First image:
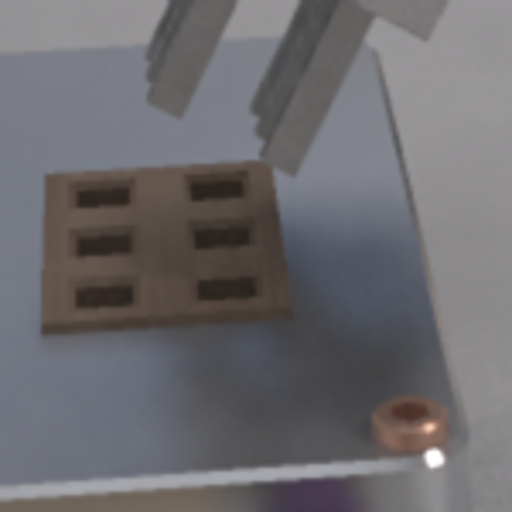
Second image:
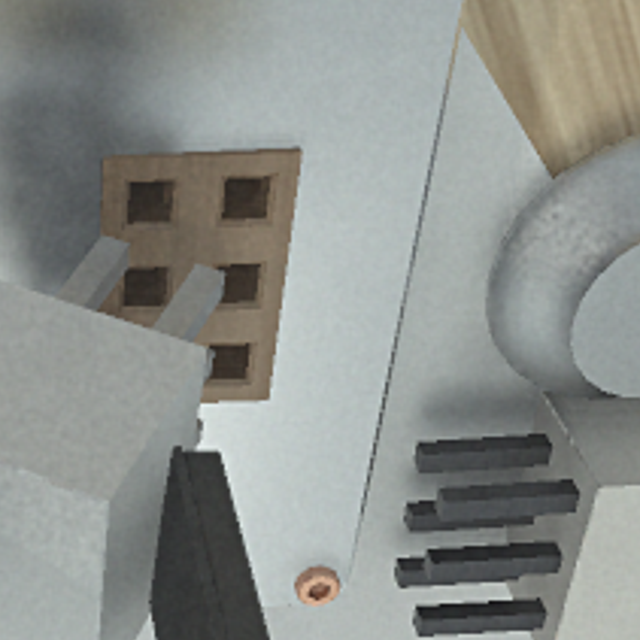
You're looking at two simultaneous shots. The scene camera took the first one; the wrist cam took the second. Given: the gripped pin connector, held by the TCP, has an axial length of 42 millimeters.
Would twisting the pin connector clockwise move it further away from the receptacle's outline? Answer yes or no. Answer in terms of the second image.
Yes
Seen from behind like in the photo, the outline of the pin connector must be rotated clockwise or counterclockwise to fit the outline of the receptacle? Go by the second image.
counterclockwise
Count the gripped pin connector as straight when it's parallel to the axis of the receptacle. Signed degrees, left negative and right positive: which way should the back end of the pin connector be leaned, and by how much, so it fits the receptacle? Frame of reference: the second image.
+32°
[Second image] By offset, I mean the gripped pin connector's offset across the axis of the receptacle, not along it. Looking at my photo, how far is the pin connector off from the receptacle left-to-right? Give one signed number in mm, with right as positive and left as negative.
-6 mm
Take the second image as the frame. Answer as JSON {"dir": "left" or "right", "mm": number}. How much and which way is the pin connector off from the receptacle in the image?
{"dir": "left", "mm": 6}
